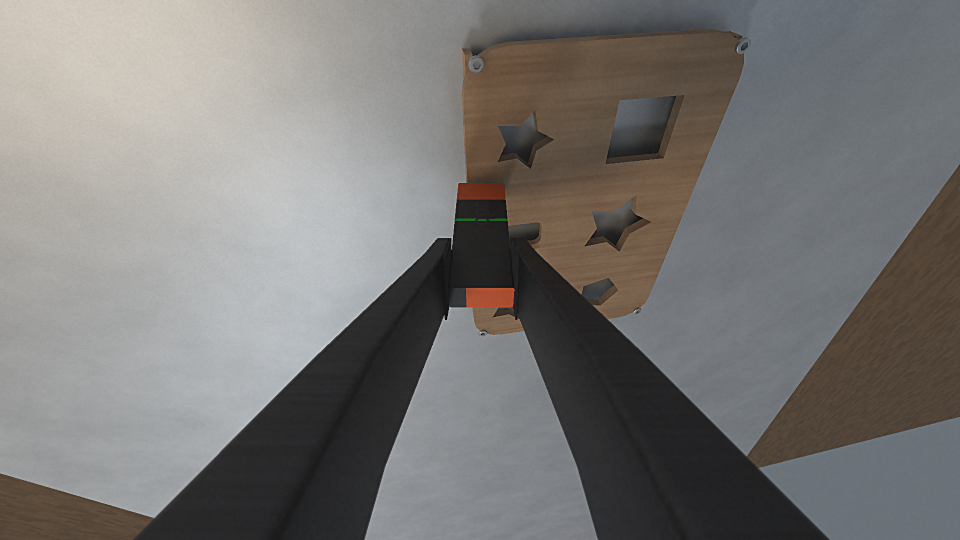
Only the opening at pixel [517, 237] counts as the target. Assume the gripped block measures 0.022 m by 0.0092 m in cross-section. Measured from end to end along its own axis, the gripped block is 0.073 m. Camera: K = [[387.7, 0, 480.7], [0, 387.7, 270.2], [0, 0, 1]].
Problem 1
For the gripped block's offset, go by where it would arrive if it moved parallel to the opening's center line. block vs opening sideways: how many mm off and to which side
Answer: 10.0 mm, left
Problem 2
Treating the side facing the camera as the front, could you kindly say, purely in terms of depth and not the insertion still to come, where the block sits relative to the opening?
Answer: In front of it
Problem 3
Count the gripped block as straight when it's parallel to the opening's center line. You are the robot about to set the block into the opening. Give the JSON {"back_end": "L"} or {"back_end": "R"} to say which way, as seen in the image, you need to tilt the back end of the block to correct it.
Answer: {"back_end": "R"}
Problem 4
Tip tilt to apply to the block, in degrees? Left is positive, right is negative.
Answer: +8°
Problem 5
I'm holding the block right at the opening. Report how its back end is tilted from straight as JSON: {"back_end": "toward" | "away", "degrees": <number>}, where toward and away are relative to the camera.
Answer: {"back_end": "toward", "degrees": 6}
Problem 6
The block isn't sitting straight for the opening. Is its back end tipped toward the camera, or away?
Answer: Toward
